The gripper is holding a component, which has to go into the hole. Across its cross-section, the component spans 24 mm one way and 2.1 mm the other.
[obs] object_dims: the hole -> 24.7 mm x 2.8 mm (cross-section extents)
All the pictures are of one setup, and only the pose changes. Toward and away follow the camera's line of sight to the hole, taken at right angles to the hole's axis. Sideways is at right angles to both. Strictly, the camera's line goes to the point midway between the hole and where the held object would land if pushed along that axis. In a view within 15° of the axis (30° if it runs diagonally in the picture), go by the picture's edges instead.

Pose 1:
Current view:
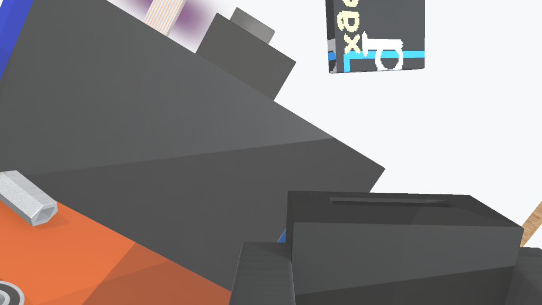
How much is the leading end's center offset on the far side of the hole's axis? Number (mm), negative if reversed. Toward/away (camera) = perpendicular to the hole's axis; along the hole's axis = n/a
0.3
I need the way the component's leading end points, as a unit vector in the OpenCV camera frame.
[0.08, 0.98, 0.17]

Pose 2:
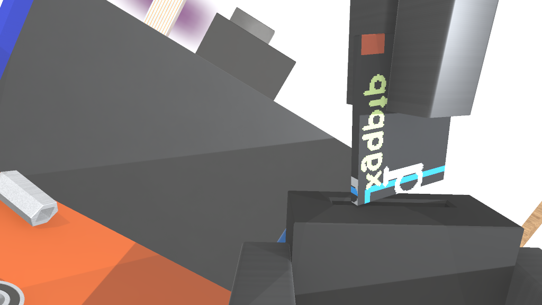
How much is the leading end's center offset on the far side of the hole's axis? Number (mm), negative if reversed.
2.8
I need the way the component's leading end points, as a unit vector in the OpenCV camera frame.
[0.06, 0.95, 0.32]
